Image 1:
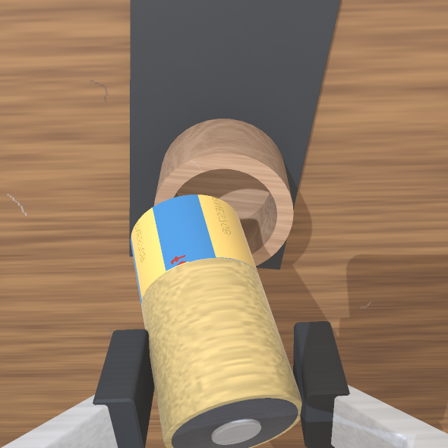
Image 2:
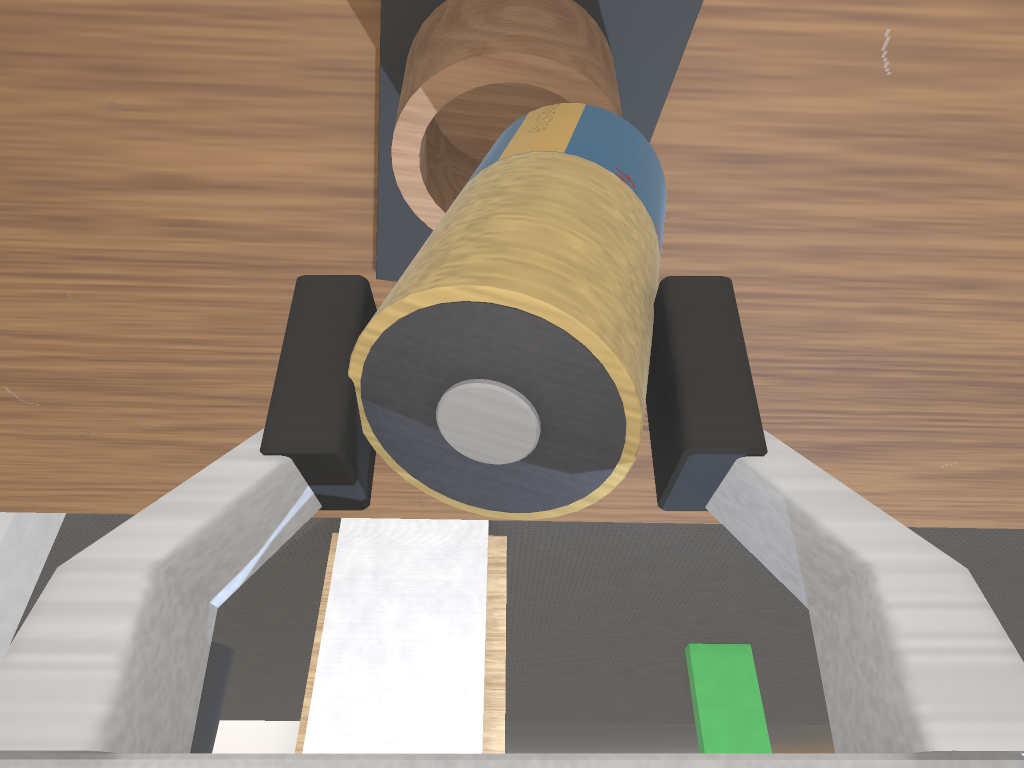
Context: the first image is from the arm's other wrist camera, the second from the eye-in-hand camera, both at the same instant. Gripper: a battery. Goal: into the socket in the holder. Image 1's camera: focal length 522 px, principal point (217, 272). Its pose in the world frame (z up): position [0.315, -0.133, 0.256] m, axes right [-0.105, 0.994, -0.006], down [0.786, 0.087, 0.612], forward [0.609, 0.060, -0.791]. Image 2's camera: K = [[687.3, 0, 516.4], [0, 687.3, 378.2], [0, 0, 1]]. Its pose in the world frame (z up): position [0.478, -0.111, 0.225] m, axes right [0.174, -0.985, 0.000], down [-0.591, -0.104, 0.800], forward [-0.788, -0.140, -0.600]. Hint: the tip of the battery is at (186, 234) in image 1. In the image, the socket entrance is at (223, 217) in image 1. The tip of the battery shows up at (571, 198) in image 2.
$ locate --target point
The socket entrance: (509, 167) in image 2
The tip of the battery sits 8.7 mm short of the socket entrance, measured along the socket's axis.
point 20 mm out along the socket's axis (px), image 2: (509, 240)
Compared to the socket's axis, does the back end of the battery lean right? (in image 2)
no
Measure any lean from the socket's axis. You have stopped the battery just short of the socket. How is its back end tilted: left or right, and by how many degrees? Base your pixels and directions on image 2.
Left, 11°
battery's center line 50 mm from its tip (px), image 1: (224, 386)
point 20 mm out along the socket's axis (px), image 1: (223, 255)
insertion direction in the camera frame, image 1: [0.01, -0.61, 0.79]
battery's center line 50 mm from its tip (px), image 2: (511, 361)
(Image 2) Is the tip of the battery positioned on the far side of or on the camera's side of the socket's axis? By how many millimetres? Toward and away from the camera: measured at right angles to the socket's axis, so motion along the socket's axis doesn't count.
far side, 0.8 mm
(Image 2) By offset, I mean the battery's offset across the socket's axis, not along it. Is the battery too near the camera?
No
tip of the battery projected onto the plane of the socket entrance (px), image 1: (187, 219)
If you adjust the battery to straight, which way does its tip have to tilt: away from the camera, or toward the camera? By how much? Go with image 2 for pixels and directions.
Toward the camera, 16 degrees
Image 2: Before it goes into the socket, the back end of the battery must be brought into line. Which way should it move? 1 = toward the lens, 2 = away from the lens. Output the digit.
2
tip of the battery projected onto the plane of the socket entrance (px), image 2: (569, 168)
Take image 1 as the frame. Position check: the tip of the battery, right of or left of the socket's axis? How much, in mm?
left, 11.1 mm
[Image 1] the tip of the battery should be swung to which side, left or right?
right
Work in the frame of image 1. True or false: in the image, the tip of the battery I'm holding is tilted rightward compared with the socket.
False
